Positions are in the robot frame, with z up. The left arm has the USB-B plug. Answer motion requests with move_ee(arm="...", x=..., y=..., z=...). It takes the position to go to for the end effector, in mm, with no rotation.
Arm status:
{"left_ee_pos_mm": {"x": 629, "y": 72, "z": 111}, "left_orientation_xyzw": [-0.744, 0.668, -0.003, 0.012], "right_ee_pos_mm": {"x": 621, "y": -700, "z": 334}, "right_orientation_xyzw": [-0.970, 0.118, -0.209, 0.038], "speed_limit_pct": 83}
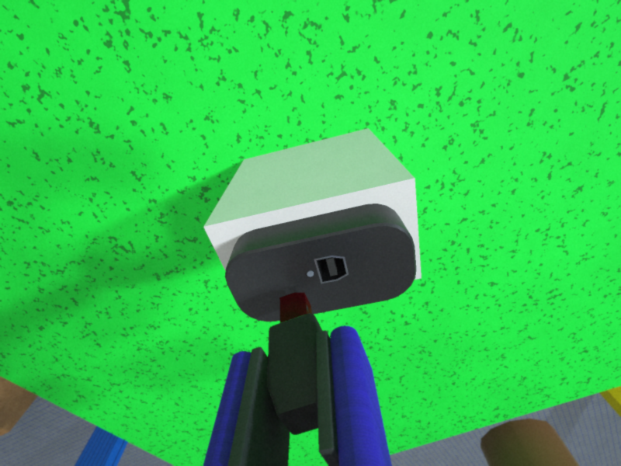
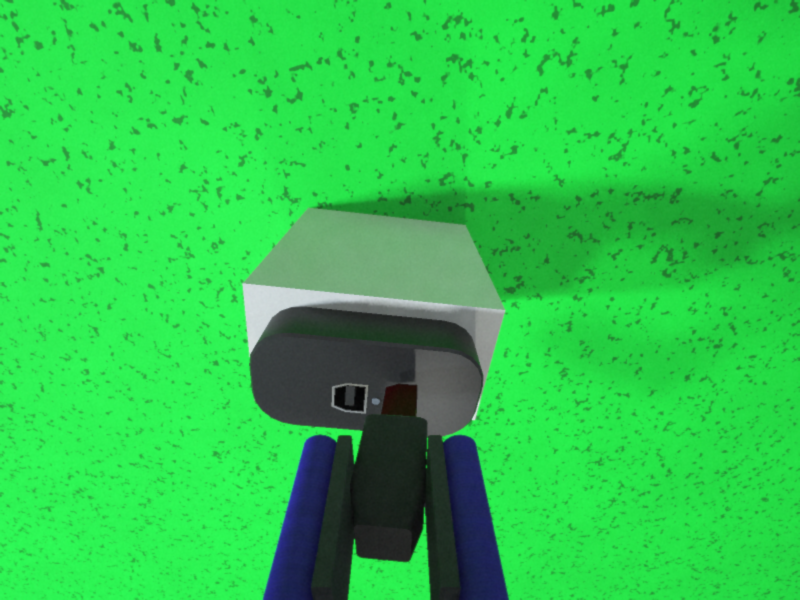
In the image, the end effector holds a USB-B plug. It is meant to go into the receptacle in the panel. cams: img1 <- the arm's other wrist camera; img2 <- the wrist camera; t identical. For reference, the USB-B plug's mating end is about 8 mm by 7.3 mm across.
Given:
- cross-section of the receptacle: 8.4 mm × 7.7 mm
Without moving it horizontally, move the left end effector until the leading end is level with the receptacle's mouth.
move_ee(arm="left", x=629, y=72, z=107)
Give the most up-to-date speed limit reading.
83%
